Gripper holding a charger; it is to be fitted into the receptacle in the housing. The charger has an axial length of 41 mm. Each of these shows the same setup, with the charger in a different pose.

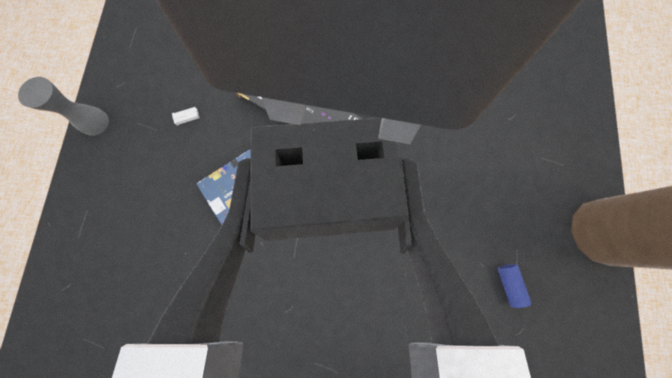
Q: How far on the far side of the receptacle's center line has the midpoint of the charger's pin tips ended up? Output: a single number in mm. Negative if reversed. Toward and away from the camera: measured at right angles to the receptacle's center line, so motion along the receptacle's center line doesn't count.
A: -2.6

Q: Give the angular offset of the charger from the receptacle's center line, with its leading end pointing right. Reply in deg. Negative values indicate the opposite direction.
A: 0

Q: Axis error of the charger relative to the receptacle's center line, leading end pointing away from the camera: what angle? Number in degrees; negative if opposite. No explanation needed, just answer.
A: 0

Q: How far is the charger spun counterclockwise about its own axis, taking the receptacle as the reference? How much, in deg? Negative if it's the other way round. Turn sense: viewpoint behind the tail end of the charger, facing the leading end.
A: -16
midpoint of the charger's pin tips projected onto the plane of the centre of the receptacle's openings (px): (338, 162)

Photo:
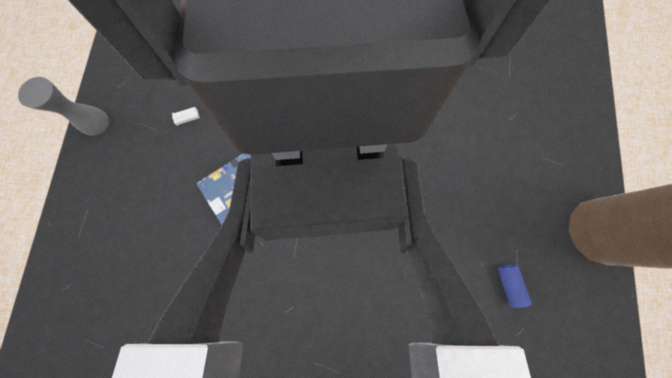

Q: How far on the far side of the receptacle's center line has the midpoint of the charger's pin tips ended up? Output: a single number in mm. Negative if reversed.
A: 0.0

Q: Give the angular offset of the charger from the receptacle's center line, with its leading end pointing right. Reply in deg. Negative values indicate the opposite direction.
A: 0

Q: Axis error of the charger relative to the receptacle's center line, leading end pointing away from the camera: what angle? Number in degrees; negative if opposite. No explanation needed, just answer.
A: 0

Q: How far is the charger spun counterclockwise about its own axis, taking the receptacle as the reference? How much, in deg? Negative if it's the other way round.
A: 0
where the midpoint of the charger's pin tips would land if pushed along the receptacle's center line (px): (329, 153)

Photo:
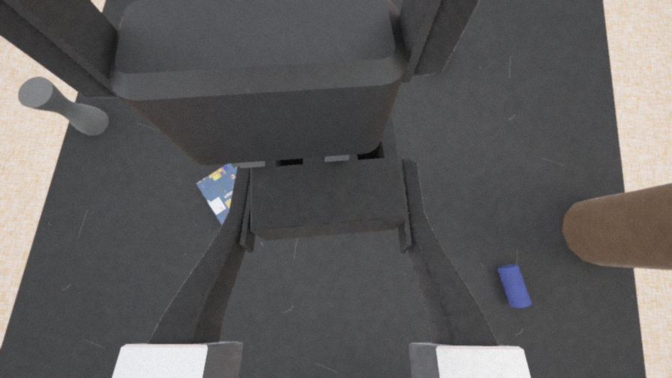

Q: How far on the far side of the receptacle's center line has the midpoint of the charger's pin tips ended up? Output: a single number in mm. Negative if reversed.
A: 0.0

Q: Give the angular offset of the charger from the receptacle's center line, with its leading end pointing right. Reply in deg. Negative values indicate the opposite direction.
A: 0

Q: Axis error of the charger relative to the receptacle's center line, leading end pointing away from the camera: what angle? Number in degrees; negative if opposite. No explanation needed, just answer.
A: 0

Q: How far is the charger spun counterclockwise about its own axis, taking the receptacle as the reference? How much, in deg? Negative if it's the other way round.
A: 0
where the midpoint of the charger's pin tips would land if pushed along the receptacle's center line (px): (295, 159)

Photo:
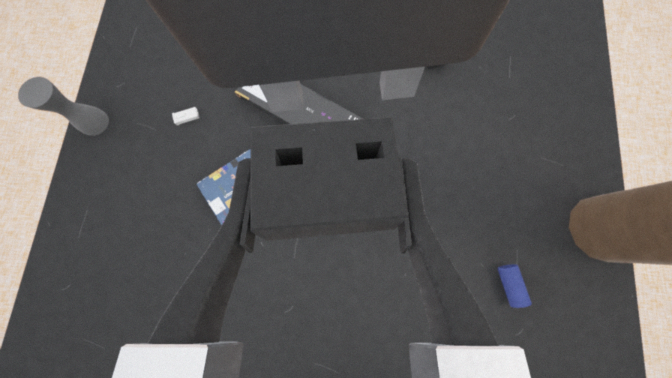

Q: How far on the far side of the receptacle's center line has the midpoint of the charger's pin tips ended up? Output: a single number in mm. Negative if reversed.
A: 2.7

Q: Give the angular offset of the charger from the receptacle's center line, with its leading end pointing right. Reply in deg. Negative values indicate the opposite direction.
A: 4

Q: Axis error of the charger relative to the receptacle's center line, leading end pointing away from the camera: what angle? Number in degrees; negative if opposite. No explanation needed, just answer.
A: 2

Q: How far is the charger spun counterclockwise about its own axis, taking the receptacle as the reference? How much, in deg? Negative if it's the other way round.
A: 0
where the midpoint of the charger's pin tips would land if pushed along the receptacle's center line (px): (339, 144)

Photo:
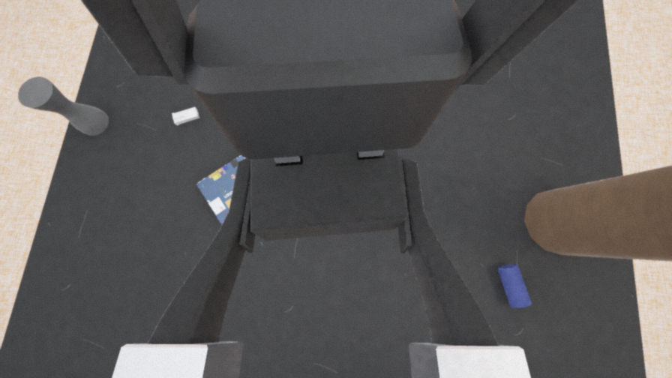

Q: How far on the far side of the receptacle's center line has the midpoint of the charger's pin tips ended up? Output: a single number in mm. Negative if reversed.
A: 0.0

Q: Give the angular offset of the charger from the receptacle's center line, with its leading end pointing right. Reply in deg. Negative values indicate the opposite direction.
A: -1

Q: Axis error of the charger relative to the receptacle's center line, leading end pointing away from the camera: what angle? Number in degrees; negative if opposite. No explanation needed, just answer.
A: 0

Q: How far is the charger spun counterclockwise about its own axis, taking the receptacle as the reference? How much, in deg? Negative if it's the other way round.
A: 0
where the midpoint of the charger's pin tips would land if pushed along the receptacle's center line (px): (328, 153)

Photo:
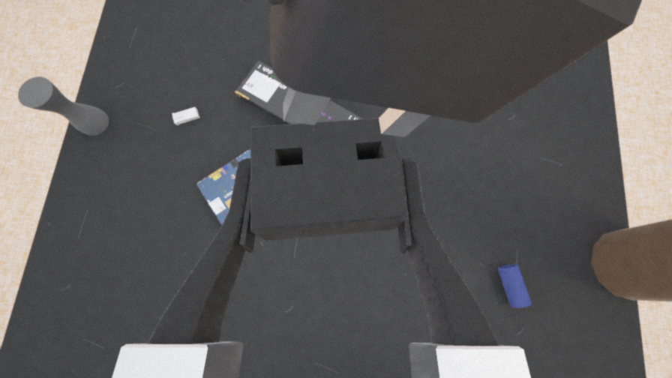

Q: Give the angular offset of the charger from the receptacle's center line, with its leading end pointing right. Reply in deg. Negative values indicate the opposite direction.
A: -21

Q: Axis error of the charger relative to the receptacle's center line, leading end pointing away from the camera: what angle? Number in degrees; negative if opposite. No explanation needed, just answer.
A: -3

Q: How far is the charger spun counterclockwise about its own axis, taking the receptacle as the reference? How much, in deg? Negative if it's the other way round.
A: 0
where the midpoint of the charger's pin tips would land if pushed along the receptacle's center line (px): (344, 154)

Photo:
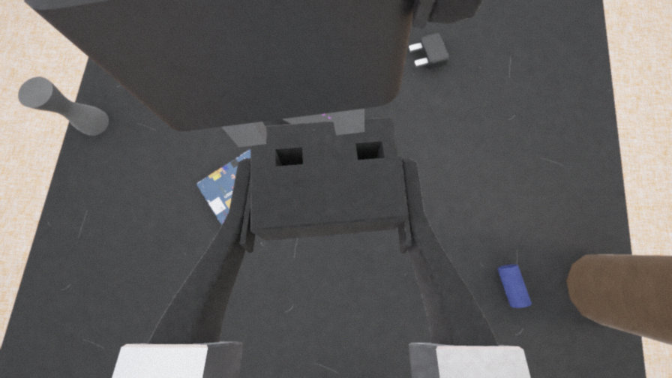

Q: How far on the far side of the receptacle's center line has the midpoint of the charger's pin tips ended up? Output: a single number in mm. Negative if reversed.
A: -0.2

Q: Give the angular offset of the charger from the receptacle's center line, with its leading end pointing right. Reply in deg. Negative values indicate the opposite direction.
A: 6

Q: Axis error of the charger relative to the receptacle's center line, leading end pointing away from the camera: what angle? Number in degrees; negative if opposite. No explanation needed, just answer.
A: -3

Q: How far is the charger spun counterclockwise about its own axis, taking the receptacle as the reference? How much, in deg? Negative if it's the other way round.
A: 0
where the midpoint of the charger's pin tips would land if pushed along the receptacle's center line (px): (306, 156)

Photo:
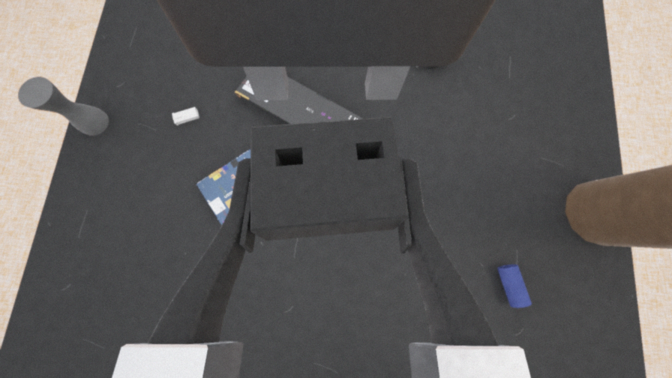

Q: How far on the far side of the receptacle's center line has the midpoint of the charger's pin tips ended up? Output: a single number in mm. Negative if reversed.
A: 4.0

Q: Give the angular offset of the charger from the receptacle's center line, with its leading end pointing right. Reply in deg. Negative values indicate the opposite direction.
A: -1

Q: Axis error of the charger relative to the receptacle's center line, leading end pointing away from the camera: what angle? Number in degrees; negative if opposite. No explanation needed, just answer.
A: 1

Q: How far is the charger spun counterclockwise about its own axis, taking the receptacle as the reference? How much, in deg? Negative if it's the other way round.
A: -3
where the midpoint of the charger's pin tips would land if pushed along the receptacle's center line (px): (328, 140)
